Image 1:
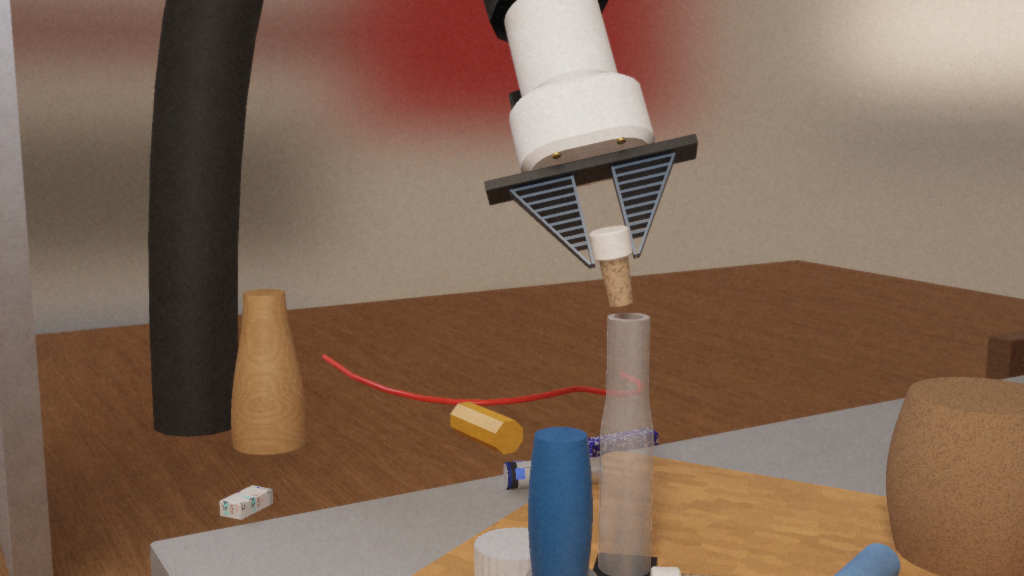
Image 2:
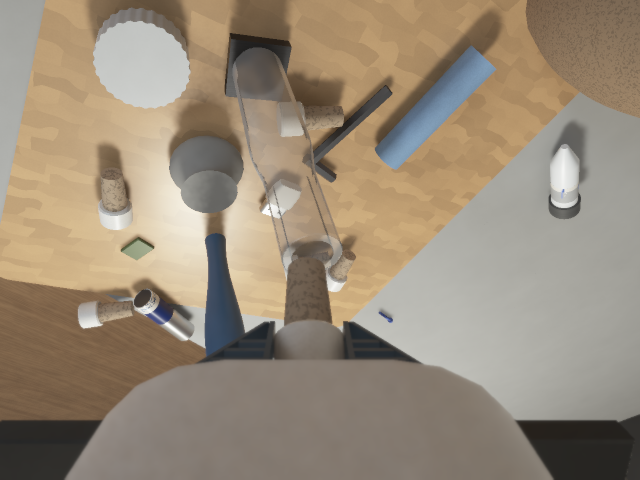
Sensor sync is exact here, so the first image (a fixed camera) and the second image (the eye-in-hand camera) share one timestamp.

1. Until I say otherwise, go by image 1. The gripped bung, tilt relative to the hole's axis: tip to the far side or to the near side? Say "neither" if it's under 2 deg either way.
Far side
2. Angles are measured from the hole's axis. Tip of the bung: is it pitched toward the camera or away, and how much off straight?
Away, 3°
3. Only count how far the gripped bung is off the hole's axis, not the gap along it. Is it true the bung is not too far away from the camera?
No
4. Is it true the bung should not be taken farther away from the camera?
Yes
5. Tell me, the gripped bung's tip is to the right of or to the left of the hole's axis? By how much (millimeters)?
Left, 3.9 mm
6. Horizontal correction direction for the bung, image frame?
right
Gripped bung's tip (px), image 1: (621, 303)
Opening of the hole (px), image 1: (628, 316)
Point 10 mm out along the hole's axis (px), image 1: (629, 297)
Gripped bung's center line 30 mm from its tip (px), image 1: (611, 247)
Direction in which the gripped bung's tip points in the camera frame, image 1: [0.19, 0.96, 0.19]
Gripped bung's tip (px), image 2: (306, 269)
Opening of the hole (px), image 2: (312, 255)
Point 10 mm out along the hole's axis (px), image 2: (319, 278)
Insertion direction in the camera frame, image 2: [-0.22, -0.71, 0.67]
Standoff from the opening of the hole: 6.7 mm
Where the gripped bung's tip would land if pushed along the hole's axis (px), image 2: (302, 254)
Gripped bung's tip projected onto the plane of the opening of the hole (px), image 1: (621, 316)
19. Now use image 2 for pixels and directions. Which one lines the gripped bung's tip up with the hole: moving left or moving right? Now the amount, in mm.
Right, 3.3 mm
